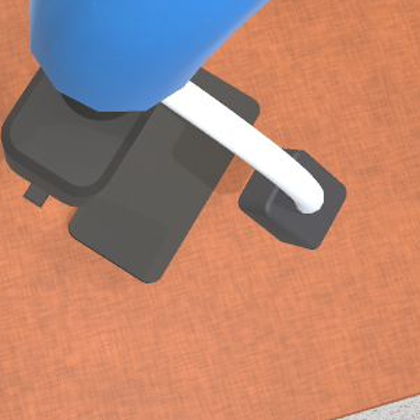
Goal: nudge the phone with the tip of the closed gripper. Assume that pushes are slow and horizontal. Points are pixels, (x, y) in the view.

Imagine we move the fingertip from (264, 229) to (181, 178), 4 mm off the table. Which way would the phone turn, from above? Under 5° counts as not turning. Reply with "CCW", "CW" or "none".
none
